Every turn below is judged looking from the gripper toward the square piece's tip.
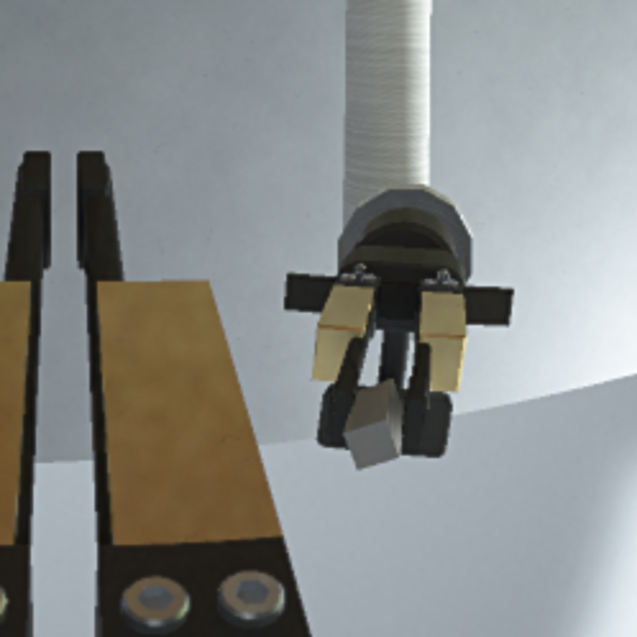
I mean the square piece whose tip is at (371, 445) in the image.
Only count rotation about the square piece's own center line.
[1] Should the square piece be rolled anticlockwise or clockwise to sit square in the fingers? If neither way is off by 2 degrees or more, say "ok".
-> Anticlockwise
